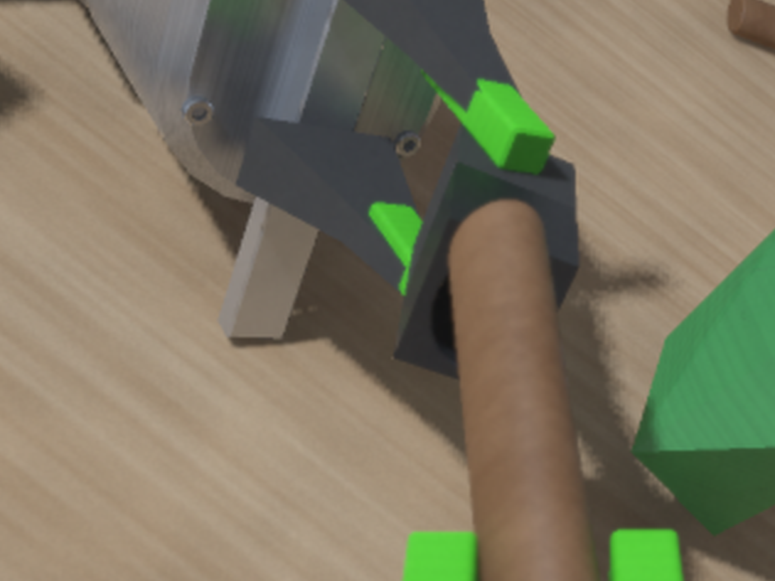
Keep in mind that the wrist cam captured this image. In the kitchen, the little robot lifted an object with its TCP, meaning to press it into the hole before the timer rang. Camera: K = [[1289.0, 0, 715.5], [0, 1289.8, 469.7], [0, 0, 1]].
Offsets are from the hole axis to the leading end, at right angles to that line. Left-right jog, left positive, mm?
0.9 mm
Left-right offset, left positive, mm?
-0.9 mm
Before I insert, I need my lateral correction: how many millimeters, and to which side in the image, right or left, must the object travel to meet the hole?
0.9 mm, left
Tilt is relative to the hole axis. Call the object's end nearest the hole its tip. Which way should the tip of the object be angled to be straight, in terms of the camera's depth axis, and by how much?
Away from the camera, 15°
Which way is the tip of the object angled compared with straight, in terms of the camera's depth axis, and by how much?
Toward the camera, 15°
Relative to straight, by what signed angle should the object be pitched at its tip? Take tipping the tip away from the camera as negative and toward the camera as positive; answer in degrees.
-15°
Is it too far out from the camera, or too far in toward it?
Too far in toward the camera, 13.8 mm.
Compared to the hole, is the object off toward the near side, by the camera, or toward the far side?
Toward the near side, 13.8 mm.
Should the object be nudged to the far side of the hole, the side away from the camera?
Yes
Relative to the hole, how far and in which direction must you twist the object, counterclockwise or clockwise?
Twist it 4° clockwise.
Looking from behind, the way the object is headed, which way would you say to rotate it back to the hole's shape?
Clockwise.
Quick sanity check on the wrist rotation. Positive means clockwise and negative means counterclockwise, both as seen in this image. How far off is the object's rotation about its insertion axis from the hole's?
-4°
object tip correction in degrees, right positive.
7
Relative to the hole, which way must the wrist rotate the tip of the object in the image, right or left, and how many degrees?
Right, 7 degrees
